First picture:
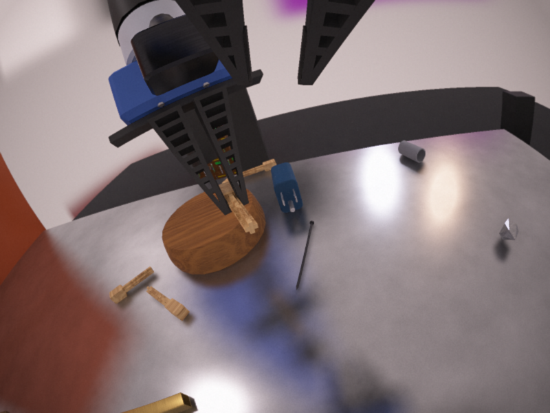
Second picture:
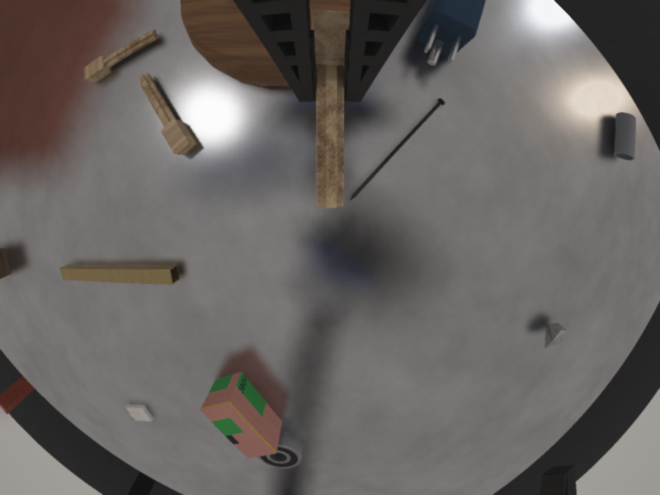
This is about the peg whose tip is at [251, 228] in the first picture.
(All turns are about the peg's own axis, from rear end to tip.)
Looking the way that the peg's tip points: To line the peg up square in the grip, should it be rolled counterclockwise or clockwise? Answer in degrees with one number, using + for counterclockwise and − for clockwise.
-8
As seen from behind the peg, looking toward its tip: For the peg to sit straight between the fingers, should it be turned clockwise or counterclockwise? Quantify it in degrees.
Clockwise, 8 degrees
